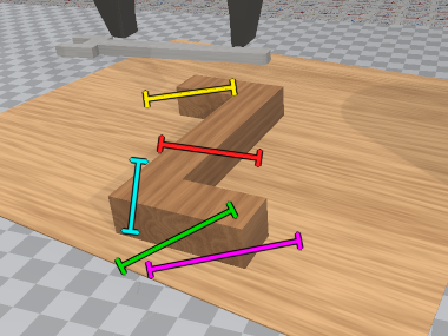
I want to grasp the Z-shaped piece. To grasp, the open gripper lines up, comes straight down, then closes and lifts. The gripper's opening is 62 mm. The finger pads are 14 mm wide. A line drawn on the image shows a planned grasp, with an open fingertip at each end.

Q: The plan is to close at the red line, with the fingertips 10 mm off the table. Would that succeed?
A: Yes
